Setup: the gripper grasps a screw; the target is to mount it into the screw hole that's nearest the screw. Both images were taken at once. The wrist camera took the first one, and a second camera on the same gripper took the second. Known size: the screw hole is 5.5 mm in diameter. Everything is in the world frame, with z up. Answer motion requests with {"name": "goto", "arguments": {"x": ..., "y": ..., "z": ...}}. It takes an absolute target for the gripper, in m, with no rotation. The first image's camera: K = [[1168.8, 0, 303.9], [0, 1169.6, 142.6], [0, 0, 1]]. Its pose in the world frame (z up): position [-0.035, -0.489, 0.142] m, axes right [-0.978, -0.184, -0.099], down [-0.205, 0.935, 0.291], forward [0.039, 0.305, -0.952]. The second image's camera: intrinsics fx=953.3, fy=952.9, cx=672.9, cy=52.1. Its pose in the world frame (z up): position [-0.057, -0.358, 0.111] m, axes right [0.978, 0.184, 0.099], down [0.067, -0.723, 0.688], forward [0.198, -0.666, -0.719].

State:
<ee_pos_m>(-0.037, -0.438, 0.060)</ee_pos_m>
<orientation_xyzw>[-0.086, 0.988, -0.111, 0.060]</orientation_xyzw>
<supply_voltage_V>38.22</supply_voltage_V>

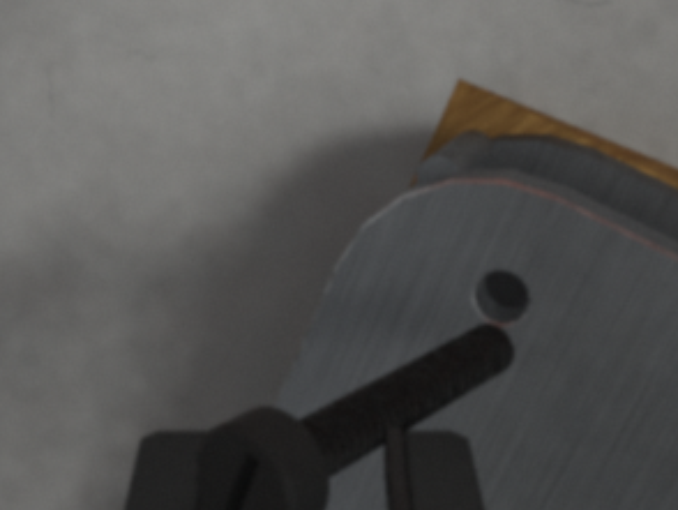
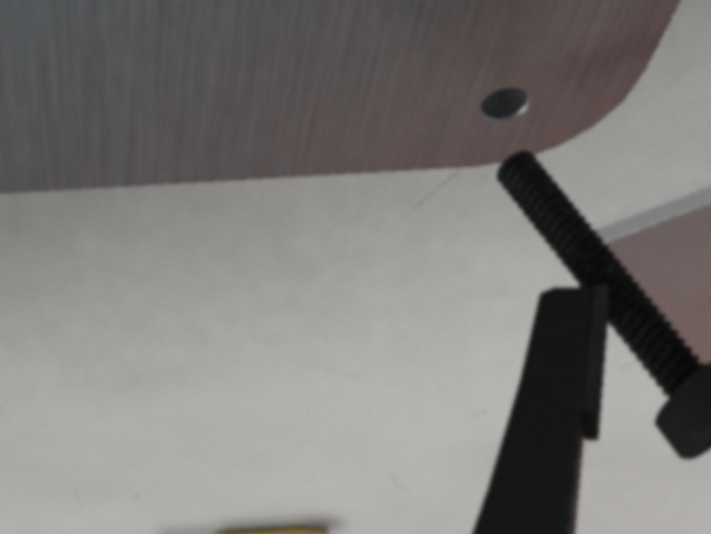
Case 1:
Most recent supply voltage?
38.22 V
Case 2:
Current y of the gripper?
-0.438
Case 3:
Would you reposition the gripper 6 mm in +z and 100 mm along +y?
{"name": "goto", "arguments": {"x": -0.037, "y": -0.338, "z": 0.066}}
